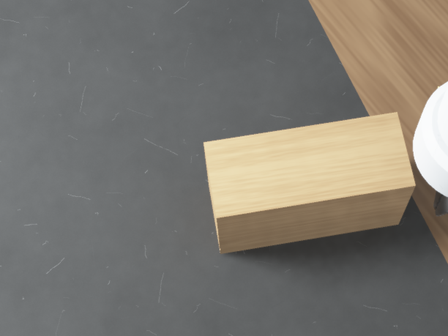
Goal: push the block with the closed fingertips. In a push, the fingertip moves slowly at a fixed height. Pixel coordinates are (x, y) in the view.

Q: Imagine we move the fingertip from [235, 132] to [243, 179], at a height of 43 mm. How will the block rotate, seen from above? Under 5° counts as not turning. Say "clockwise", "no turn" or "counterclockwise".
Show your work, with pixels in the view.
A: In the view, it goes mostly down.
The center of mass is at [305, 185]. Projected to the push's height, it's at [306, 181].
The push's line passes left of the center of mass.
Pushing down, left of the center of mass, turns it counterclockwise.
Answer: counterclockwise
